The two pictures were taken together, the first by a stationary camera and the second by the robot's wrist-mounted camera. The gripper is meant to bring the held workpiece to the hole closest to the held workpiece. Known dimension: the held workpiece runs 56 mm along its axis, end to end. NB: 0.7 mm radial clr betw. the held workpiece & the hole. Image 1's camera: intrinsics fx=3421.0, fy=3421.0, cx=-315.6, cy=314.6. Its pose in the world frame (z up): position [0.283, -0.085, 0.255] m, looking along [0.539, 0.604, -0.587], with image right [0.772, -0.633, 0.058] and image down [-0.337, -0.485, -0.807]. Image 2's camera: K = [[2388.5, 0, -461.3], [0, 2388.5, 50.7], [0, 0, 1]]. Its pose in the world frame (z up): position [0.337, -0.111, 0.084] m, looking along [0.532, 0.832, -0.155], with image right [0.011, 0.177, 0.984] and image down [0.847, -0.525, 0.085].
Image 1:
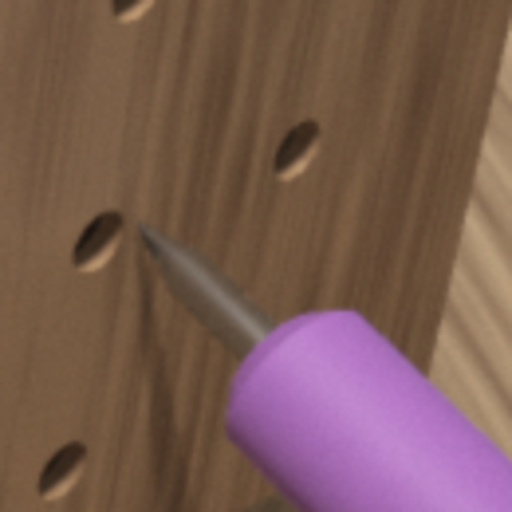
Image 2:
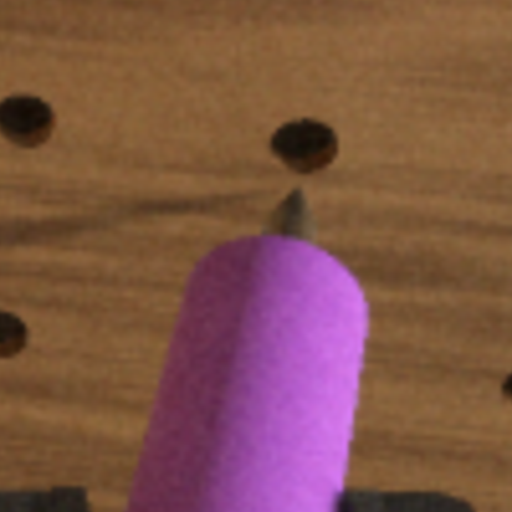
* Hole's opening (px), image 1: [98, 241]
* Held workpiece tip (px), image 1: [137, 223]
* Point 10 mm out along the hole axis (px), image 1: [197, 307]
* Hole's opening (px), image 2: [303, 146]
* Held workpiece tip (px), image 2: [298, 188]
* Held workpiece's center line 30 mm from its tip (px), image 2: [252, 413]
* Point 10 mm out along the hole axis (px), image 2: [316, 222]
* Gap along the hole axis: 0.2 mm
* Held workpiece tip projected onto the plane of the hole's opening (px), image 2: [298, 187]
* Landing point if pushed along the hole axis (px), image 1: [135, 222]

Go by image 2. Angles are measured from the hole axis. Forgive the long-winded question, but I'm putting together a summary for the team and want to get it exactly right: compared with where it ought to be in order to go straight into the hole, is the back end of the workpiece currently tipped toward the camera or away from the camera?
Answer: Toward

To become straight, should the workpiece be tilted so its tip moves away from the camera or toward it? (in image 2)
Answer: It should be tilted so its tip moves toward the camera.

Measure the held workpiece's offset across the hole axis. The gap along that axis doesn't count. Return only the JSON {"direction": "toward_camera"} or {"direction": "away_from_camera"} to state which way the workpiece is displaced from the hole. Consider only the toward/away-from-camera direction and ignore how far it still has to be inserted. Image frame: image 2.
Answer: {"direction": "away_from_camera"}

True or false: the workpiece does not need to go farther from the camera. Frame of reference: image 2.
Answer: True

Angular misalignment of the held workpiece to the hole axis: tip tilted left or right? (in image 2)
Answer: Right

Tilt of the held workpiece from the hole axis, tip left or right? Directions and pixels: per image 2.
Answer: Right

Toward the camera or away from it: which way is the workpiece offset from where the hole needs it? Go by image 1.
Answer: Away

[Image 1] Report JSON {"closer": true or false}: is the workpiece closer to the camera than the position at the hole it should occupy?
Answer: {"closer": false}
